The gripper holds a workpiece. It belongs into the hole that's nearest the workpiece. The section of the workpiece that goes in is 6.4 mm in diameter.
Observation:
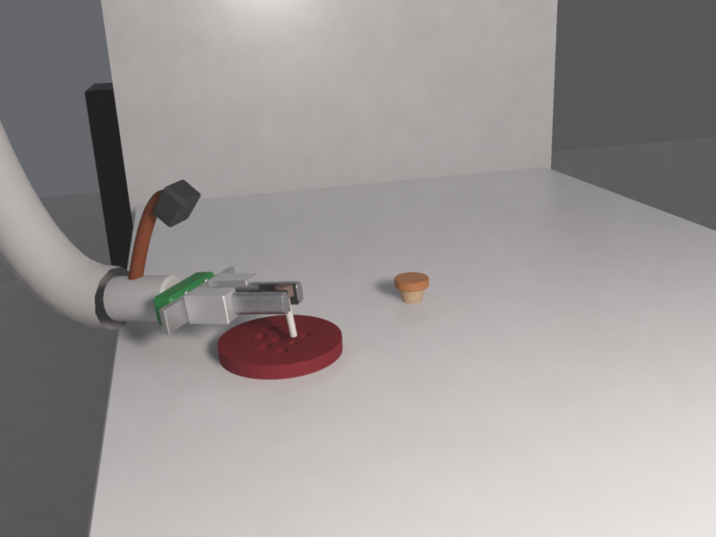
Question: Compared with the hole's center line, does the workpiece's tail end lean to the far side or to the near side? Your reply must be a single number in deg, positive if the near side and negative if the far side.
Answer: -6

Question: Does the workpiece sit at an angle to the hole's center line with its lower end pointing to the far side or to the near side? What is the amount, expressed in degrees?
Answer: 6° to the near side

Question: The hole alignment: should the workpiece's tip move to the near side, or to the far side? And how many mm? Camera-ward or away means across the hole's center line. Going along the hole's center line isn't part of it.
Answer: Can't tell exactly from this view: somewhere between 6.0 mm to the near side and 4.0 mm to the far side. I'd look again from closer, or from another side.

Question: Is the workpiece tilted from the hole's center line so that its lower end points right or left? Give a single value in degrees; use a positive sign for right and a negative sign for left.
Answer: 7

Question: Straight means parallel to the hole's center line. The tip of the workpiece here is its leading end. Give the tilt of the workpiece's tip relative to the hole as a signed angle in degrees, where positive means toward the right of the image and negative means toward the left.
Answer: +7°
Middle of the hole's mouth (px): (293, 342)
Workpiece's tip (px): (293, 336)
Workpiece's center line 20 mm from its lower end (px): (289, 316)
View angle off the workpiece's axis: 73°
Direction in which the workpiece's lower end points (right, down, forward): [0.18, 0.96, 0.22]
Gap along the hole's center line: 5.3 mm
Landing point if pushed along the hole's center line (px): (294, 341)
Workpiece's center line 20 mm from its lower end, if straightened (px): (292, 316)
